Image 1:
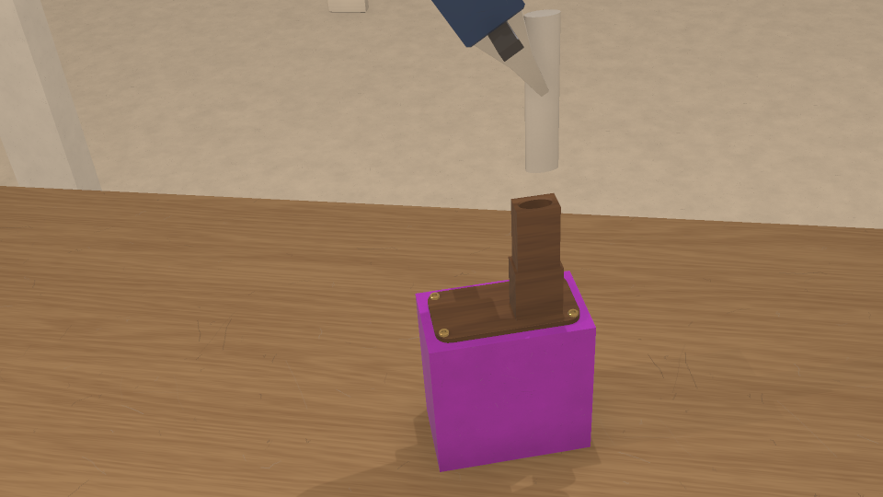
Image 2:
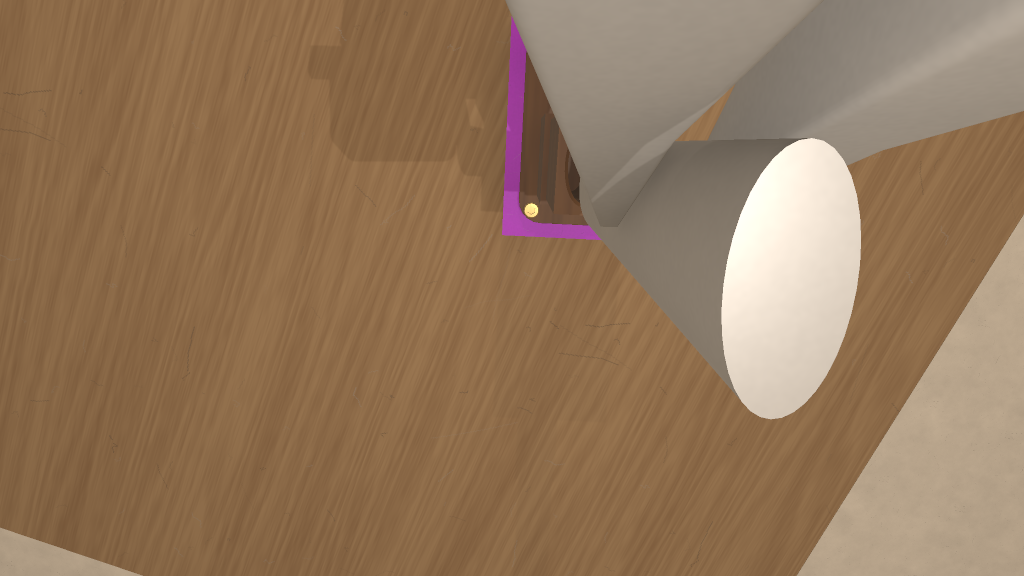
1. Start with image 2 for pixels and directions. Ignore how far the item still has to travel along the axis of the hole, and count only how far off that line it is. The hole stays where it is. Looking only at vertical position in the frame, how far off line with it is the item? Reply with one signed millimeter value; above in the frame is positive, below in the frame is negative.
-4.0 mm
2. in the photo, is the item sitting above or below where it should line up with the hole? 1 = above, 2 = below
2
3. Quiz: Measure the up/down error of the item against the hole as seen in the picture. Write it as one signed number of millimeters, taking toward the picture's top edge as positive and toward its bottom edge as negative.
-4.0 mm
